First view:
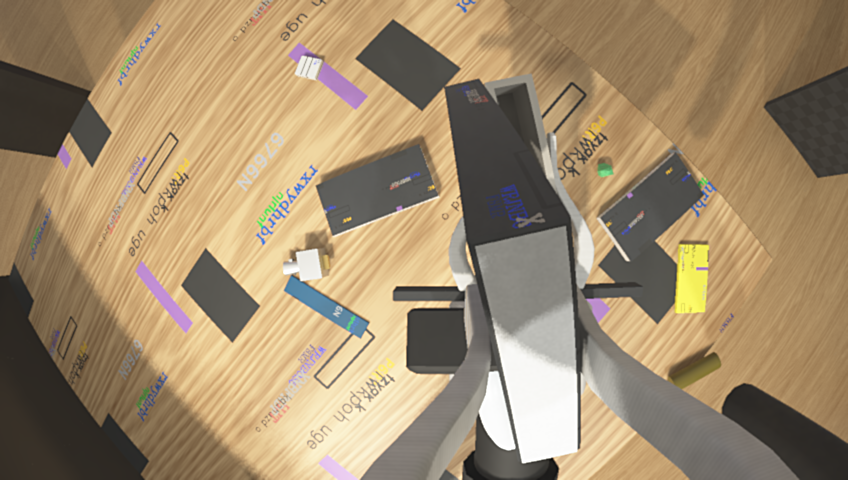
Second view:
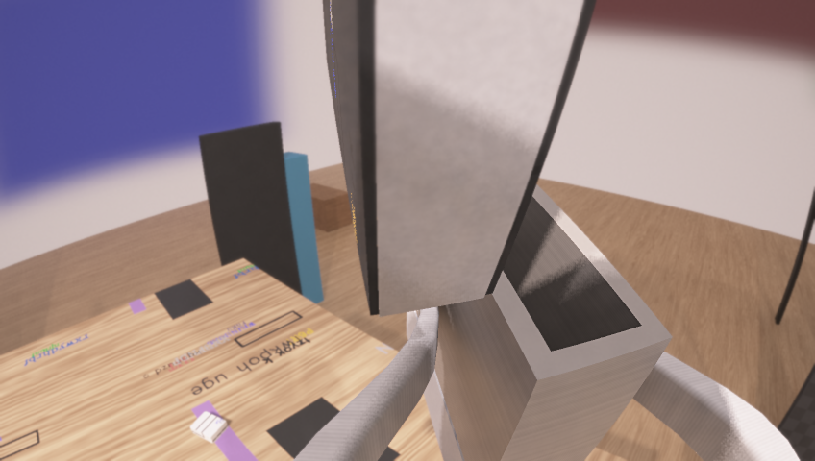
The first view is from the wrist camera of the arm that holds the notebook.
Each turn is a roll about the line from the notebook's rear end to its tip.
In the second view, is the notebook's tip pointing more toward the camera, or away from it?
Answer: Away
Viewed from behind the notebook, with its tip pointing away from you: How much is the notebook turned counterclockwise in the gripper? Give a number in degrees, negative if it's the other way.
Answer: 15
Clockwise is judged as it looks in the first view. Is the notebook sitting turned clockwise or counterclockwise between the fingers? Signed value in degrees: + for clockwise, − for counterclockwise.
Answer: -15
